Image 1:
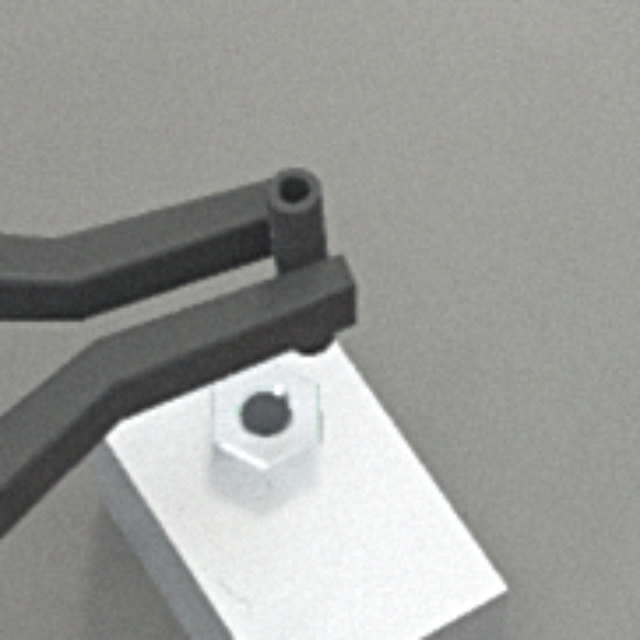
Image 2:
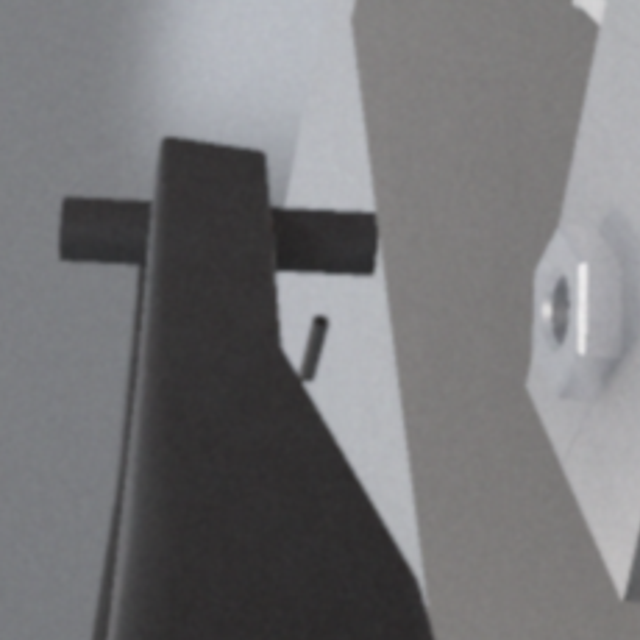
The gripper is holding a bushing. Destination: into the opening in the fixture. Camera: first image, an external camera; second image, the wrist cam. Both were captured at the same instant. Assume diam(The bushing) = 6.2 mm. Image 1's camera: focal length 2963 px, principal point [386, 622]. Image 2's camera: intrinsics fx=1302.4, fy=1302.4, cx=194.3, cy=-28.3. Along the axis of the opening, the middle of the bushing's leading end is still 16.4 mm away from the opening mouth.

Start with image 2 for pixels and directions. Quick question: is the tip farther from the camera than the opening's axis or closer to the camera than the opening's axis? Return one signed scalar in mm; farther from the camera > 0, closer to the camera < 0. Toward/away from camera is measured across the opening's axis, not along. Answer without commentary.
4.7

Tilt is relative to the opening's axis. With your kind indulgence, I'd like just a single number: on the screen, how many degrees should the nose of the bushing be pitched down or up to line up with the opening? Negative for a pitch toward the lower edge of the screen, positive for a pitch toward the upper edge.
-3.3°

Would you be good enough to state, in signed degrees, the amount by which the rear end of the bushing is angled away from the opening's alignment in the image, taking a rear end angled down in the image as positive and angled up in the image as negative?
+3.3°

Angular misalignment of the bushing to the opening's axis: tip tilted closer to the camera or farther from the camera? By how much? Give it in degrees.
2.0° closer

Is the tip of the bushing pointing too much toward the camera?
Yes
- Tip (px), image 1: [310, 334]
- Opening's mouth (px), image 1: [265, 411]
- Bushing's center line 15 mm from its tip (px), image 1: [302, 264]
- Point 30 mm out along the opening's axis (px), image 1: [253, 291]
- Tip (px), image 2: [373, 244]
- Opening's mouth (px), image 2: [555, 309]
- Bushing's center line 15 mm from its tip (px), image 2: [216, 236]
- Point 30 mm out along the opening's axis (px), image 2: [232, 274]
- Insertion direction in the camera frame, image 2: [0.99, 0.11, 0.03]
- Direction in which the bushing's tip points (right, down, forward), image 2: [1.00, 0.05, 0.01]
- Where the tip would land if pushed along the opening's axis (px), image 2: [541, 262]
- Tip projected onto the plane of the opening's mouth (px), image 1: [314, 398]

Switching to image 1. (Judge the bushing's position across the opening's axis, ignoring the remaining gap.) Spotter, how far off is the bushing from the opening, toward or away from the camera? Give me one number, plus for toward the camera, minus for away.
-1.3 mm

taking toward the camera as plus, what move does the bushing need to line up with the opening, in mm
+1.3 mm
